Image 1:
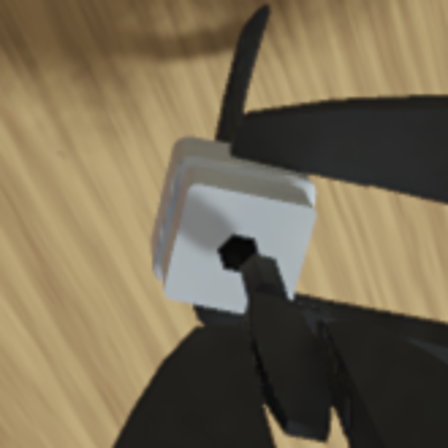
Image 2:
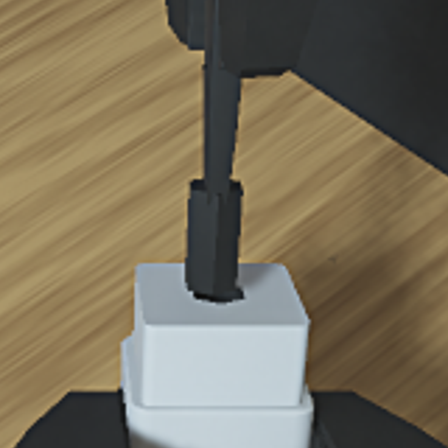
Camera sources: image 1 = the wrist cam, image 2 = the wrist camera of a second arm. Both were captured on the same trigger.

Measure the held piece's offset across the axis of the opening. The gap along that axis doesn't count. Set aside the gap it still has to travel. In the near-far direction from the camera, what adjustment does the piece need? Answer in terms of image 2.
Move it farther from the camera.
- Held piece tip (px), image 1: (259, 272)
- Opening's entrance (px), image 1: (239, 253)
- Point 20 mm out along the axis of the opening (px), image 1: (251, 301)
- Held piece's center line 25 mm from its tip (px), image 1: (279, 336)
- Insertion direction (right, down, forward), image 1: [-0.02, -0.39, 0.92]
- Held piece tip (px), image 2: (210, 285)
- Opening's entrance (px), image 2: (218, 293)
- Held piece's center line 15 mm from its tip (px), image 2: (217, 164)
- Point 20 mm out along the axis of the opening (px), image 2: (227, 134)
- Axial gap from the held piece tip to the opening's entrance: 2 mm
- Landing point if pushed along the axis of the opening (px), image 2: (209, 304)
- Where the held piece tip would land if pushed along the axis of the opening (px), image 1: (258, 266)
